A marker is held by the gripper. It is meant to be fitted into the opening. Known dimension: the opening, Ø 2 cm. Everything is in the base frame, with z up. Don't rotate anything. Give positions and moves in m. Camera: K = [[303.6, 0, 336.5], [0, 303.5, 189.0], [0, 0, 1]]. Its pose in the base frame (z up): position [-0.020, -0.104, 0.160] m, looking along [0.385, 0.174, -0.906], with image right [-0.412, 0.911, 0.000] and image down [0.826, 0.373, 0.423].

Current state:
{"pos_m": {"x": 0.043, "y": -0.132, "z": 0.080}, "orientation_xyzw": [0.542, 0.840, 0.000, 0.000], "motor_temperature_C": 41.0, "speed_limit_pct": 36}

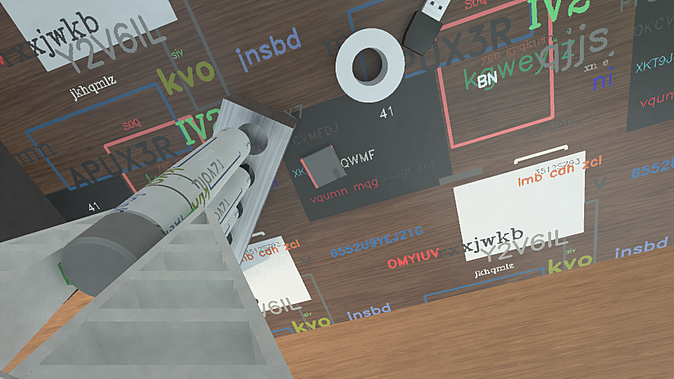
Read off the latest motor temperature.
41.0 C

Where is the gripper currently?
{"x": 0.043, "y": -0.132, "z": 0.080}
